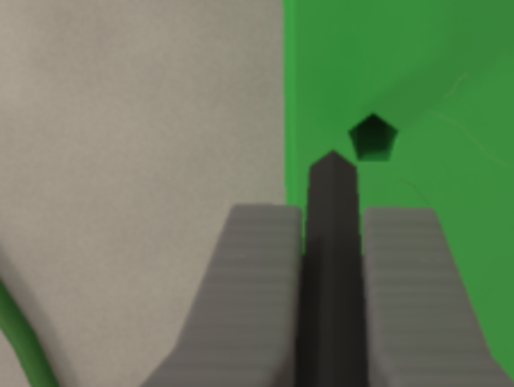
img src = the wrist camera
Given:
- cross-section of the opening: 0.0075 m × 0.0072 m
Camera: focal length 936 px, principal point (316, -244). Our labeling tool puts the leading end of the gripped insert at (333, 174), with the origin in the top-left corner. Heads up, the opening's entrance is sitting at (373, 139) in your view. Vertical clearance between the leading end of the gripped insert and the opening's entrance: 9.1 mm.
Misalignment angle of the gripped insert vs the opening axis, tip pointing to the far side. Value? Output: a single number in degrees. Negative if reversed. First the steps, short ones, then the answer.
Tip at (333, 174)
30 mm back along its center line: (332, 293)
If it were straight, that would be at (332, 295)
The difference has a component of 2.1 px to the near side
At about 9.47 px/mm, that's 2.1 / 9.47 = 0.2 mm
Its rear end leans asin(0.2 / 30) = 0° that way
Answer: 0
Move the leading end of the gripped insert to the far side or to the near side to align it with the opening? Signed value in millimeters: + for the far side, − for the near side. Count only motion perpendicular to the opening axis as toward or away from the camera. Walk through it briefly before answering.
Tip at (333, 174), opening at (373, 139)
Gap along the axis ≈ 9.1 mm
Pushed straight in, it lands at (333, 148)
Its miss has a component of 6.6 px to the far side
Scale that way ≈ 6.79 px/mm
Offset = 6.6 / 6.79 = 1.0 mm
Answer: -1.0
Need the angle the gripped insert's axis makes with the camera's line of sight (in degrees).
23°
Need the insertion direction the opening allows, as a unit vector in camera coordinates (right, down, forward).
[0.02, 0.02, 1.00]
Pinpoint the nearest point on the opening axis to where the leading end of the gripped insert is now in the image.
(376, 165)
